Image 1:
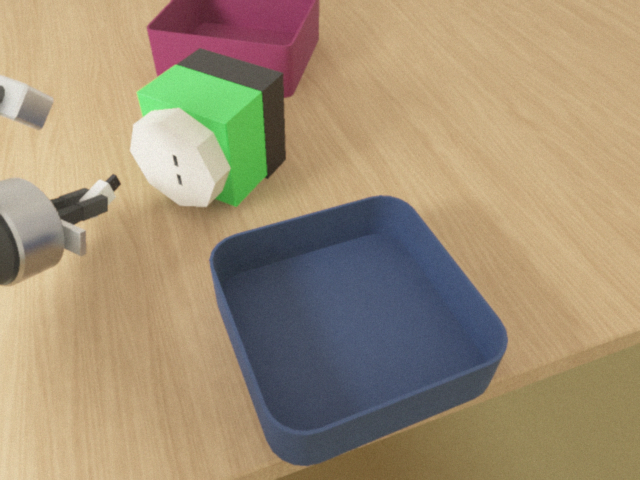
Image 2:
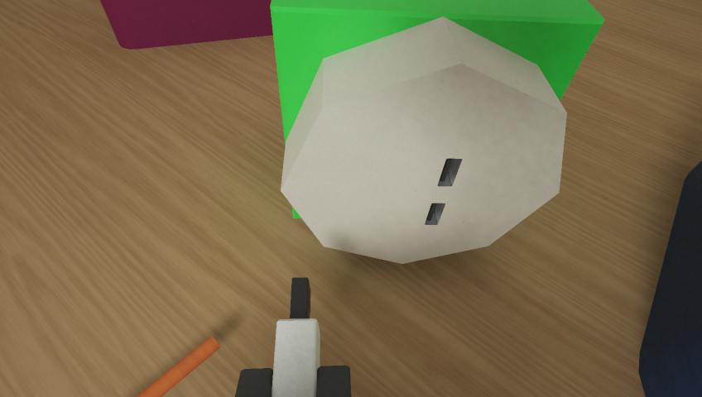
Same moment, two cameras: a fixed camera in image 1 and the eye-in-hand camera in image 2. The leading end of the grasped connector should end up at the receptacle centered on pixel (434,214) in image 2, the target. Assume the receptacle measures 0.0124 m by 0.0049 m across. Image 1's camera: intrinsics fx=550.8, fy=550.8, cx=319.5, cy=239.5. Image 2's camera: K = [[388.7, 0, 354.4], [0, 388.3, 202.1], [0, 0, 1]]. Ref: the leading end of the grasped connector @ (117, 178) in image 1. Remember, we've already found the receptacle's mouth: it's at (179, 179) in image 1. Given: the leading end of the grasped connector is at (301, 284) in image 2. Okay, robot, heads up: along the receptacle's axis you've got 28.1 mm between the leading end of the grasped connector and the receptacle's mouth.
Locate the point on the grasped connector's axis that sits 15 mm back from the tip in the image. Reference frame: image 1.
(105, 190)
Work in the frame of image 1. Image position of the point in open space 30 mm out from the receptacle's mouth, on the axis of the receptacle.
(157, 199)
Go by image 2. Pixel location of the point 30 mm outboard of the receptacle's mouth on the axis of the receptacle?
(451, 293)
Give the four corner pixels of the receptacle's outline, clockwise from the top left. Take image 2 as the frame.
(431, 203), (445, 203), (437, 224), (424, 224)
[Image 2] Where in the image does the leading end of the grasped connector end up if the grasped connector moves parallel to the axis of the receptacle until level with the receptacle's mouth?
(305, 208)
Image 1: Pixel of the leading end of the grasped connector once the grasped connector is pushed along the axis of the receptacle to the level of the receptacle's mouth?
(138, 161)
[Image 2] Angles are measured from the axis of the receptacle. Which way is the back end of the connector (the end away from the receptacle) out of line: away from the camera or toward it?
Away from the camera
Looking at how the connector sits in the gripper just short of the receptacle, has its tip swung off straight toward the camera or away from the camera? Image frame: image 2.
Its tip has swung 8.8° toward the camera.
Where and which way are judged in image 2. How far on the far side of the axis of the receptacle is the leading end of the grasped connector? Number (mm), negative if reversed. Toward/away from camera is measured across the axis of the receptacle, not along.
-9.5
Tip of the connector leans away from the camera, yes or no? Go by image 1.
No
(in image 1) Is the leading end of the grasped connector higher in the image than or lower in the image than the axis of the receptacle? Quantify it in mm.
Higher, 34.5 mm
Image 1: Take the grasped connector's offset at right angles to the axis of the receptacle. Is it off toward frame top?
Yes
